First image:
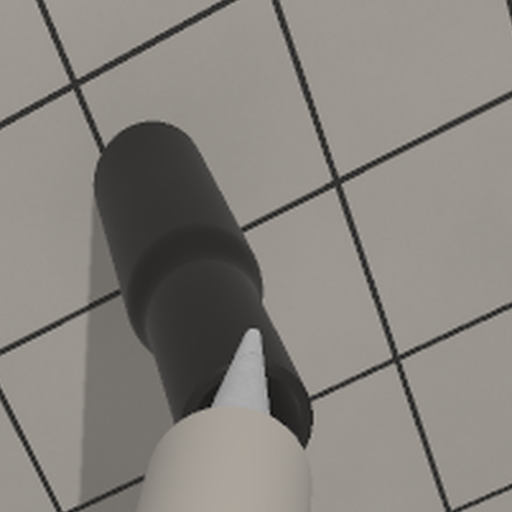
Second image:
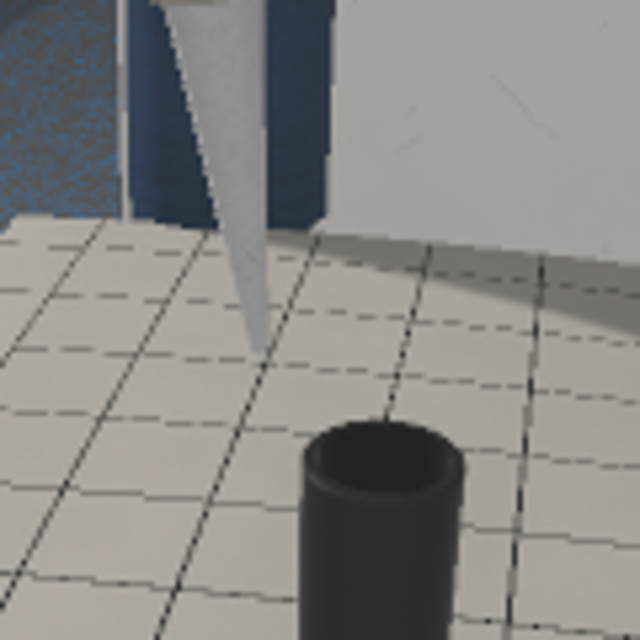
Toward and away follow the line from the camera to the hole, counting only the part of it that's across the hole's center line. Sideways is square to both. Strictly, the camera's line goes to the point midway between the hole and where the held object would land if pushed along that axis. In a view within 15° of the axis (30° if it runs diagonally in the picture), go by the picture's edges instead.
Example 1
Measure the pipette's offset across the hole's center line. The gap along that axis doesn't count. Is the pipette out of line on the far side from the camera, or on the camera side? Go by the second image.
On the far side from the camera, 6.1 mm.
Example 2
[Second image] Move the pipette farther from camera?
No
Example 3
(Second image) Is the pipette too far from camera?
Yes
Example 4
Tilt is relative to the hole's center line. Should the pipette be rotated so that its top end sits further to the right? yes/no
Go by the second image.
yes
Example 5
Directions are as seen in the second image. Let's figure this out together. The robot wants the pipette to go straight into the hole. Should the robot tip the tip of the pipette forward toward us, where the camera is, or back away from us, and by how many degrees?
Forward toward us, 10 degrees.
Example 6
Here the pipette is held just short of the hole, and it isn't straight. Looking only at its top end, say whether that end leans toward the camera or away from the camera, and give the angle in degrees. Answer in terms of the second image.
Toward the camera, 10°
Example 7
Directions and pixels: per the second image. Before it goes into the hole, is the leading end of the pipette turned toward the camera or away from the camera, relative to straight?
away
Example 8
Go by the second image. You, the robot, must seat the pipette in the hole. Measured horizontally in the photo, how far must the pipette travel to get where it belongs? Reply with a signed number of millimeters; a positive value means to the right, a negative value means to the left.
+12.3 mm
